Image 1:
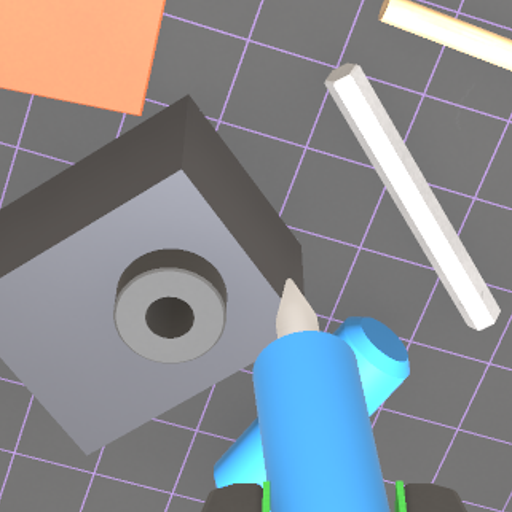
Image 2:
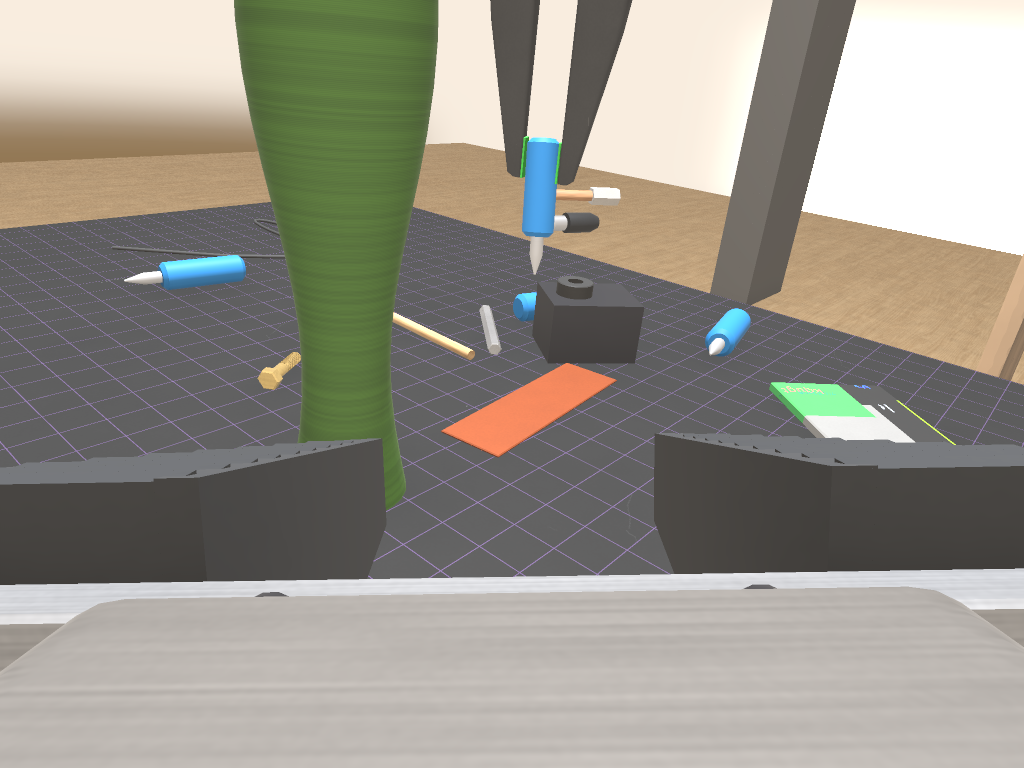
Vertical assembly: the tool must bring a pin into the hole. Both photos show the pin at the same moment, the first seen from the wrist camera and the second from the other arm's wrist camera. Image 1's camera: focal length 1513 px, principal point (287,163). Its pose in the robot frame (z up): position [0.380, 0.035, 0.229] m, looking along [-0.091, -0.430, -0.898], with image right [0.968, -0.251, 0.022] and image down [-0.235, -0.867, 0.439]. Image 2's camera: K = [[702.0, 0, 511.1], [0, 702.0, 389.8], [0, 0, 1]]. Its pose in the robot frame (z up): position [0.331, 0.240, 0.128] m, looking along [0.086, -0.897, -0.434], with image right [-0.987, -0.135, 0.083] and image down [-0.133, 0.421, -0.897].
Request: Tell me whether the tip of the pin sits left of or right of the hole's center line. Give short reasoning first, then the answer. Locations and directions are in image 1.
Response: Tip at (289,280), hole at (169,317)
Gap along the axis ≈ 1.6 mm
Pushed straight in, it lands at (288,275)
Its miss has a component of 118.1 px right
Scale that way ≈ 6.7 px/mm
Offset = 118.1 / 6.7 = 17.6 mm
Final answer: Right
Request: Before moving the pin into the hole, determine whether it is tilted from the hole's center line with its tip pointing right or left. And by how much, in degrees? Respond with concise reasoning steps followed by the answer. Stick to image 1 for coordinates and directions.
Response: Tip at (289,280)
30 mm back along its center line: (315,426)
If it were straight, that would be at (294,398)
The difference has a component of 22.2 px right
At about 7.65 px/mm, that's 22.2 / 7.65 = 2.9 mm
Its tail end leans asin(2.9 / 30) = 6° that way, so its tip points left
Final answer: Left, 6°
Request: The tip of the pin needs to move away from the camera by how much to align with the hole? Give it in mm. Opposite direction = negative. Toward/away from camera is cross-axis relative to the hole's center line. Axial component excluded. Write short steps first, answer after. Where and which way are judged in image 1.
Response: Image 1: tip at (289,280), hole at (169,317)
Image 2: tip at (534,274), hole at (575,281)
Let g be the gap along the axis, d the offset away from image 1's camera, and s the offset to the right in image 1
s ≈ 17.6 mm
In image 1 it looks -6.9 mm out along the axis: 0.53 g + 0.85 d - 0.06 s = -6.9
In image 2 it looks 0.9 mm out along the axis: 0.96 g + 0.27 d + 0.09 s = 0.9
Solving: g = 1.5 mm, d = -7.8 mm
Final answer: 7.8
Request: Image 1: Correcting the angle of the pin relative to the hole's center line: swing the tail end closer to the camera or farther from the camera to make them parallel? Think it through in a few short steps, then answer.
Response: If it were straight, the pin would be seen about 31° from end-on
It's seen about 40° from end-on
Its tail end leans 40 - 31 = 9° farther from the camera, so its tip points closer to the camera
Final answer: Closer
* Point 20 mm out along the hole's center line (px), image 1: (162,394)
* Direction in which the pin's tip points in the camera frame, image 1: [-0.11, -0.58, 0.81]
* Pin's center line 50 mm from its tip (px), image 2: (542,161)
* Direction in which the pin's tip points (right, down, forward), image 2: [-0.06, 0.96, 0.26]
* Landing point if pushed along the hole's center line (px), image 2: (534,277)
